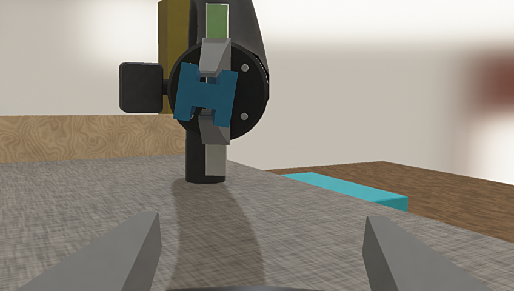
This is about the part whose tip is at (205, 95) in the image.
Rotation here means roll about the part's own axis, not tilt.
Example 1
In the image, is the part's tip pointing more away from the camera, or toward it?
toward
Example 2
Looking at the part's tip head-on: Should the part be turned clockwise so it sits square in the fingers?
no
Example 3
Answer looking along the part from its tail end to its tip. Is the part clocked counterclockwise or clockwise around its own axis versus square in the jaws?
counterclockwise
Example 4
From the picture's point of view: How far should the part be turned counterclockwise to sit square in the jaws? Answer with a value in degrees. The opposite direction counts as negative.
8.9
